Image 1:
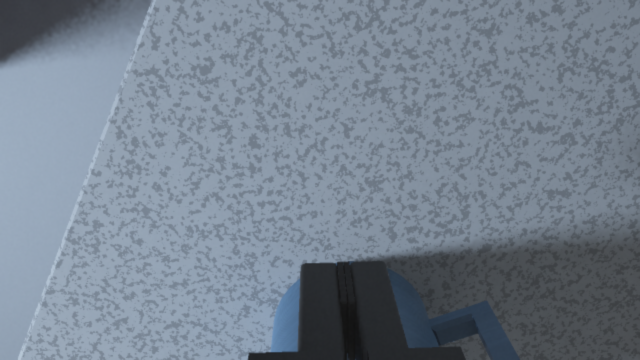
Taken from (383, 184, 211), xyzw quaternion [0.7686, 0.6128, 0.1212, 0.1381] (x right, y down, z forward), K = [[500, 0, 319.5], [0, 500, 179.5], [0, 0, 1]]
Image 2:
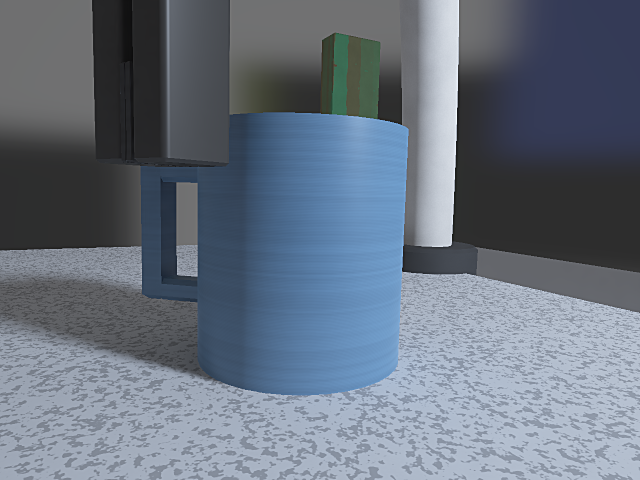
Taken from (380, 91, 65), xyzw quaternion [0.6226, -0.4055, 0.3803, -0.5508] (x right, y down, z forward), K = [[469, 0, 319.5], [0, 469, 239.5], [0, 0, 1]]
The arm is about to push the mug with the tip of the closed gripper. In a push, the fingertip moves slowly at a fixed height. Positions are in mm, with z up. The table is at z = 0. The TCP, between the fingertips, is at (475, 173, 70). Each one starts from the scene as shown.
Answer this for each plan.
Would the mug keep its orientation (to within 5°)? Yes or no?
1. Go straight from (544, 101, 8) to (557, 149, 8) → No
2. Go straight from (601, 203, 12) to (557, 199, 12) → No
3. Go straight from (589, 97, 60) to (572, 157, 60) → No
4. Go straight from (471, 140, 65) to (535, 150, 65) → No
